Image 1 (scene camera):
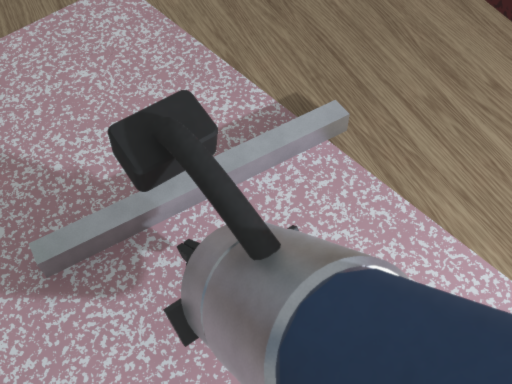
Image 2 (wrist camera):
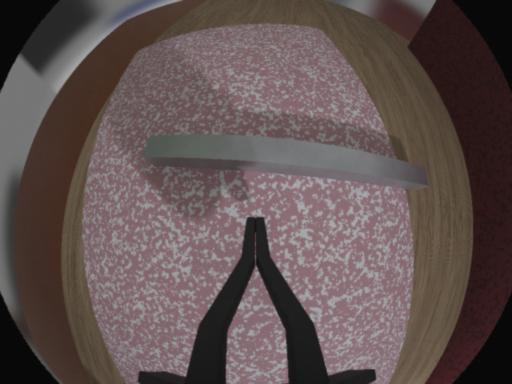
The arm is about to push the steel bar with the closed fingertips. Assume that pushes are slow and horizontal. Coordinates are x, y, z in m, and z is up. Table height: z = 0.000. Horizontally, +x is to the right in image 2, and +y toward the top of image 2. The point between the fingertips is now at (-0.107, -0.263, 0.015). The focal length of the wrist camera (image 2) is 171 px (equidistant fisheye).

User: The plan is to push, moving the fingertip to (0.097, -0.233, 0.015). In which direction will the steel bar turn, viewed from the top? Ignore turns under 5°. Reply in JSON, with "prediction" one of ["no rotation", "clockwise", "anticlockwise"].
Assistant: {"prediction": "no rotation"}

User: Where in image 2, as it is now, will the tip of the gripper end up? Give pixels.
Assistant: (435, 184)
